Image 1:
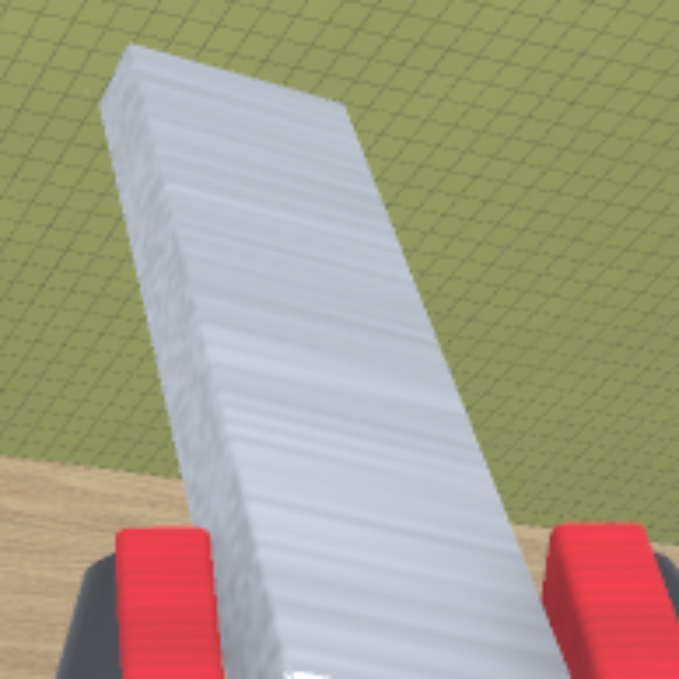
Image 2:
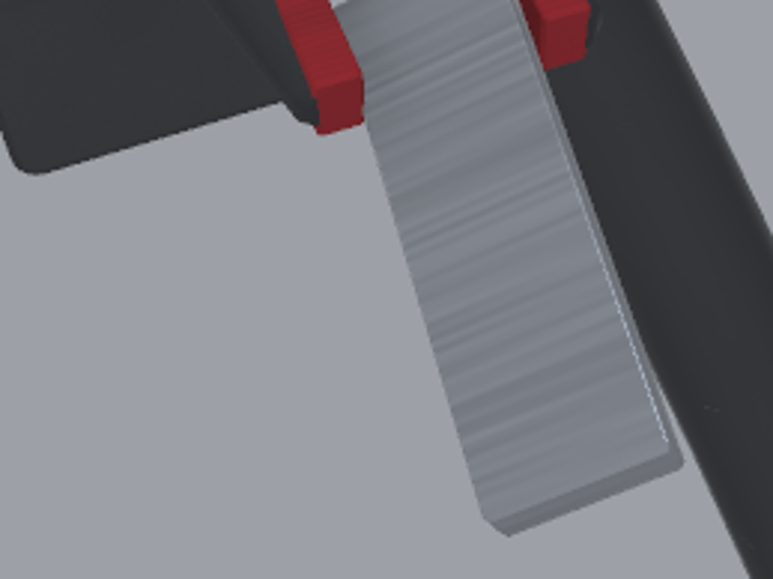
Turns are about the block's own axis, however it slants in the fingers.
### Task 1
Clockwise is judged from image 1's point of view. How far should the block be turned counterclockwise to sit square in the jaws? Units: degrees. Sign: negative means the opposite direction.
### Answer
22
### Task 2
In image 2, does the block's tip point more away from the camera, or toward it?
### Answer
Toward
